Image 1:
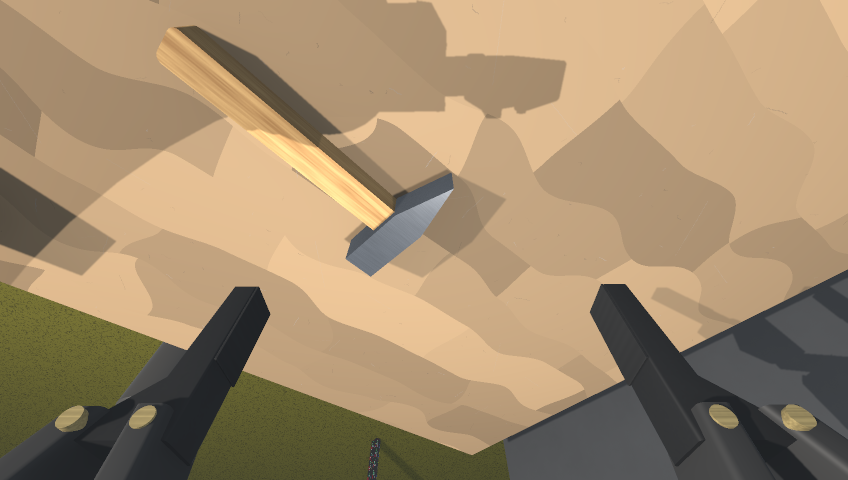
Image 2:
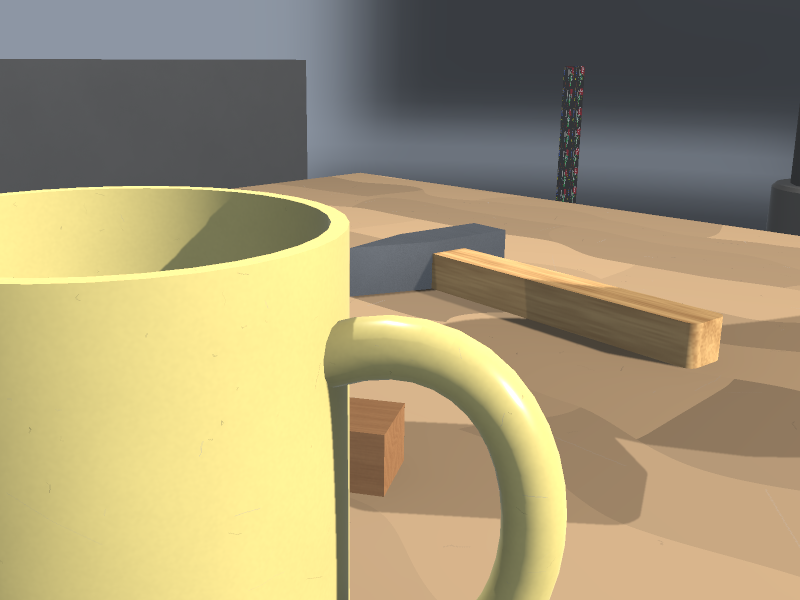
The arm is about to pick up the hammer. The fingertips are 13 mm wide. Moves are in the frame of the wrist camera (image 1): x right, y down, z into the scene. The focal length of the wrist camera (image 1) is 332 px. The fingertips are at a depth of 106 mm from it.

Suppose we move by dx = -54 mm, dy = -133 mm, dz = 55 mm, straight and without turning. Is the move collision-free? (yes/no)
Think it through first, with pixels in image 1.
Path of the gripper's tip: (428, 299) to (315, 4)
Height above the table: 147 mm to 26 mm
Nothing is in the way.
Answer: yes

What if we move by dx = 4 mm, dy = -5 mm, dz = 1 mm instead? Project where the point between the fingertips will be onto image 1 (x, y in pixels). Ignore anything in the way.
(440, 282)

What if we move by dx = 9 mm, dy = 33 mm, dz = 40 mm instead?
(448, 359)

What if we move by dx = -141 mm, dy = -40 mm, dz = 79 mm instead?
(172, 202)

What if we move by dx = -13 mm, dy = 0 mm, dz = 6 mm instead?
(390, 296)

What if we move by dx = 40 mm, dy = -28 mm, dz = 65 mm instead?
(505, 221)

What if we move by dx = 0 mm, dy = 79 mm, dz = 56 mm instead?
(427, 441)

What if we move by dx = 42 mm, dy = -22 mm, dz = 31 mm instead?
(531, 232)

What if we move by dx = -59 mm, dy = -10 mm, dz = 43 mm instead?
(295, 259)
